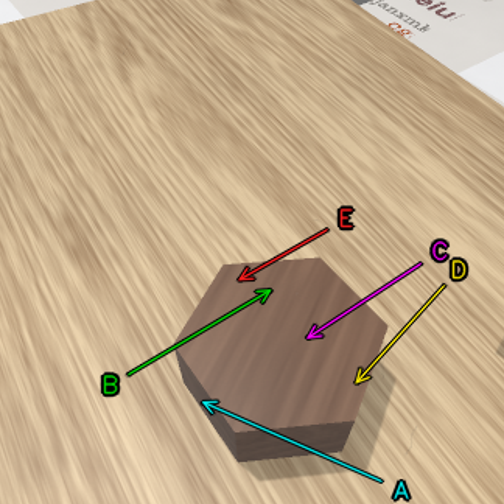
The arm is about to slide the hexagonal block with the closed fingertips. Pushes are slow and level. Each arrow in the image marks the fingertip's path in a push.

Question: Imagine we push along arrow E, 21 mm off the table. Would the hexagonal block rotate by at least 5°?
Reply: Yes.
